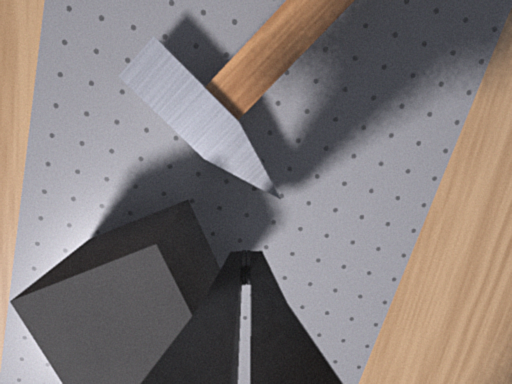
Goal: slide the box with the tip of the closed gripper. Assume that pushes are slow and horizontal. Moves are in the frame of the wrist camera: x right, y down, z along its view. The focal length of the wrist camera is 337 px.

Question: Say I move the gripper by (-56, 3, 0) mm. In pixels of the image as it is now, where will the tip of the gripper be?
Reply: (121, 265)

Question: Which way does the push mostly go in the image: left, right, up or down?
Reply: left

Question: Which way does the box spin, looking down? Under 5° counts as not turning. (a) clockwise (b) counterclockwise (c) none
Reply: b

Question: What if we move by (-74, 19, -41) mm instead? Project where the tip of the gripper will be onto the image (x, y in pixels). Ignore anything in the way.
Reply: (16, 341)

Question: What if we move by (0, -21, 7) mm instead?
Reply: (247, 212)

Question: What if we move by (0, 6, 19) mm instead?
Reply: (247, 264)

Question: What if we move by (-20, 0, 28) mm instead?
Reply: (211, 248)

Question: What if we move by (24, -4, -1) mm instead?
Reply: (299, 251)

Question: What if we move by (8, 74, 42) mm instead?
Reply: (262, 373)
